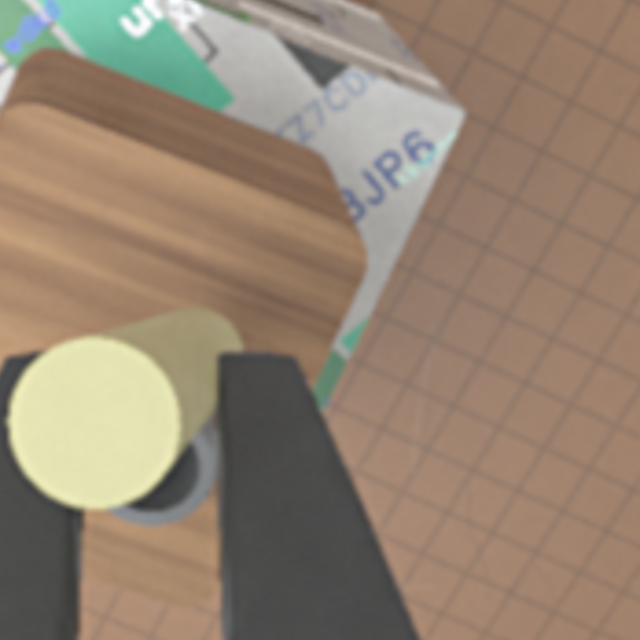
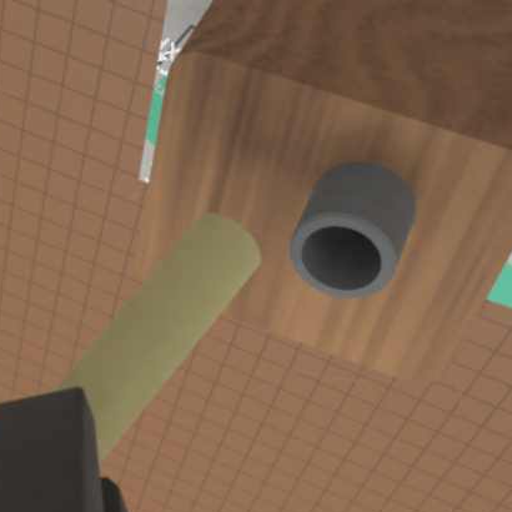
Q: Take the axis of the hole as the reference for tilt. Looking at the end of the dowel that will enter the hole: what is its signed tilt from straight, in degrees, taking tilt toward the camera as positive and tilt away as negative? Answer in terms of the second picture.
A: 13°
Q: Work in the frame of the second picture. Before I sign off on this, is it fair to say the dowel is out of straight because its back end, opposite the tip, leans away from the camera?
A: Yes
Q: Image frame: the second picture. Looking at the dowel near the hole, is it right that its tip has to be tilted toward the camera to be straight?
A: No
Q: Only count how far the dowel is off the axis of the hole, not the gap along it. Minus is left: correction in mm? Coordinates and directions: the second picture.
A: 13.8 mm
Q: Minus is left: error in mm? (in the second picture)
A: -13.8 mm
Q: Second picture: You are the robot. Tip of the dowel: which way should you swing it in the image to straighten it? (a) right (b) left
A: b
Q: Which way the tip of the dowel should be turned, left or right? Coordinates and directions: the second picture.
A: It should be turned to the left.
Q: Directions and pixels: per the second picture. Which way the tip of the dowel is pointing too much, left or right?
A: It points too much to the right.
